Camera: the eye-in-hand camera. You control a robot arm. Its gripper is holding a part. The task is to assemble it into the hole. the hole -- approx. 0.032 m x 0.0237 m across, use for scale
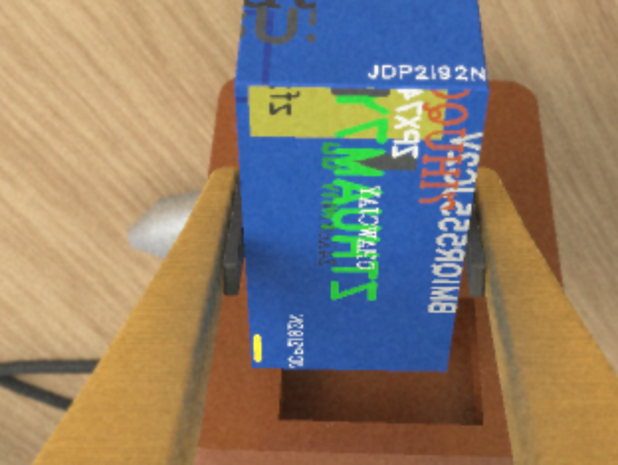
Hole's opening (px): [380, 356]
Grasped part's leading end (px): [349, 312]
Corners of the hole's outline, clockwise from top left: [286, 293], [474, 297], [483, 425], [278, 420]
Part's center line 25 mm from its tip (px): [353, 211]
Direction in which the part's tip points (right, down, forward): [-0.02, 0.72, 0.69]
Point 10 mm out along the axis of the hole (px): [383, 322]
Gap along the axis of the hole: 9.8 mm
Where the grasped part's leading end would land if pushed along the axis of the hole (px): [348, 346]

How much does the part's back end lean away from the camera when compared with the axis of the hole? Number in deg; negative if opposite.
1

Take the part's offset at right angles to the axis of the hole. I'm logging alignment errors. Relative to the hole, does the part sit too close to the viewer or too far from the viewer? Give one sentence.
It sits too far from the viewer.

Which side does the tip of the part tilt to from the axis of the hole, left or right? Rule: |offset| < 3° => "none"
none
